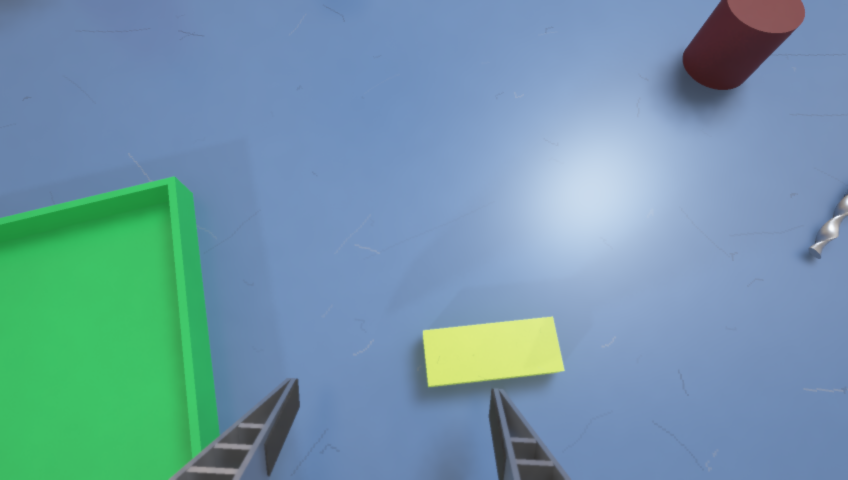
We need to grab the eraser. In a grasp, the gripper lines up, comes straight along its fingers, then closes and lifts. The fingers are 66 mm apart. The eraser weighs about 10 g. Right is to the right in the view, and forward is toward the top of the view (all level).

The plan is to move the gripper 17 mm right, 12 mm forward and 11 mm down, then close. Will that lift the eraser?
No.
